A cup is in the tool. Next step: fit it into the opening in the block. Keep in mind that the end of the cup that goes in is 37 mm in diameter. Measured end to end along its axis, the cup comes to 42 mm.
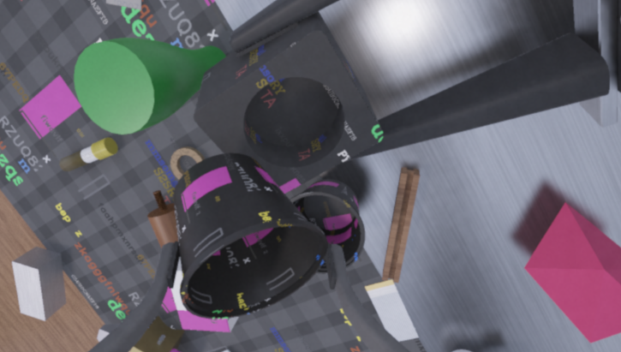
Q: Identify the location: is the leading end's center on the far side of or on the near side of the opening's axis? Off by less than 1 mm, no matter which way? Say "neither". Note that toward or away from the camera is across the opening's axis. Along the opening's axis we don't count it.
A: Far side

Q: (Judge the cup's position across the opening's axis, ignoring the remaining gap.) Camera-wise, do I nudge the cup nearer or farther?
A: nearer

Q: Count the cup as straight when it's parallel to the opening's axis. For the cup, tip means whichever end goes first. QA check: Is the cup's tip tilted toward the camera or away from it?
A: The tip is tilted 9.6° toward the camera.

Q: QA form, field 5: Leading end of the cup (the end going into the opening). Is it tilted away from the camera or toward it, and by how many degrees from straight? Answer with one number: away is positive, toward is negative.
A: -9.6°

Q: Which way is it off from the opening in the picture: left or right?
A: Left

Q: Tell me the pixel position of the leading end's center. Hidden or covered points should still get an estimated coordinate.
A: (220, 189)

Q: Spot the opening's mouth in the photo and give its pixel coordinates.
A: (294, 125)

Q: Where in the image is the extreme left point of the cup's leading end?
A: (174, 201)

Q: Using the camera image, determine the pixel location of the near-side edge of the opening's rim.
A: (297, 77)

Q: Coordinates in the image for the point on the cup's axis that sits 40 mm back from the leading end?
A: (256, 271)

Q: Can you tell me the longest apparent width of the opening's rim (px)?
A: 102 px

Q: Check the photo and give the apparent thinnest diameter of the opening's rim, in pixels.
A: 89 px

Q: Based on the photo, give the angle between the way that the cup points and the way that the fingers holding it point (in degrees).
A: 23.5°

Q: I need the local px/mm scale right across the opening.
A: 2.5

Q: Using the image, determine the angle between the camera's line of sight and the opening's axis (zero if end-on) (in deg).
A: 29.8°

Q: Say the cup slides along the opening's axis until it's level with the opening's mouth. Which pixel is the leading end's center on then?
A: (223, 164)

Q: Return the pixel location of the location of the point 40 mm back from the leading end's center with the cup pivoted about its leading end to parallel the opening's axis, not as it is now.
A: (211, 266)

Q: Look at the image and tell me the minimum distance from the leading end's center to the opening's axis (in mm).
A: 35 mm
